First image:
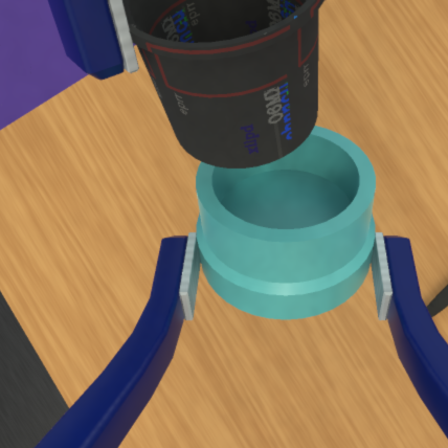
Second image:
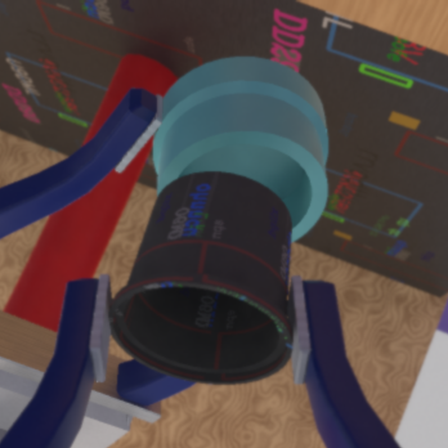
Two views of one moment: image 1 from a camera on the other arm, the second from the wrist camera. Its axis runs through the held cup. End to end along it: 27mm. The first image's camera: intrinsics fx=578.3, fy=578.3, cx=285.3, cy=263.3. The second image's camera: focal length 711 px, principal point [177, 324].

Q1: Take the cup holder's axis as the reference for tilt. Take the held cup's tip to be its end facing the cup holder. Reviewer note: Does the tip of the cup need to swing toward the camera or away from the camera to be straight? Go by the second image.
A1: The tip needs to swing 3° away from the camera.
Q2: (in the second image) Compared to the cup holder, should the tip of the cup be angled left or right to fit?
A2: Left.
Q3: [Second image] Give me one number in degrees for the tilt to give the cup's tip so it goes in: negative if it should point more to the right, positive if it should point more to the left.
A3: +9°
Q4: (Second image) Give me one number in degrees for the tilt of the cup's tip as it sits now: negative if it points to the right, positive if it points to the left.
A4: -9°
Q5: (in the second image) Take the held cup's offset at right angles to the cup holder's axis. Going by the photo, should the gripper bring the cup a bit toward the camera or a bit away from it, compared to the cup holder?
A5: A bit away from the camera, 7 mm.
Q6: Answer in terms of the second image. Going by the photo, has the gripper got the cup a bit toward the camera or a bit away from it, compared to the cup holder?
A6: A bit toward the camera, 7 mm.
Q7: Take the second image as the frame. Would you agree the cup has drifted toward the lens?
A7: Yes
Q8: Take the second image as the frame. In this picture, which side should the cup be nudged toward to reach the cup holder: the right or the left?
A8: It should be nudged toward the right.
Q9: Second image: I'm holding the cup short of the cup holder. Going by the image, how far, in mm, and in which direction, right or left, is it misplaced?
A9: 4 mm, left
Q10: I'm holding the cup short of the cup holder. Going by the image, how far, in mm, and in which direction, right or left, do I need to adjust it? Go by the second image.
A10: 4 mm, right
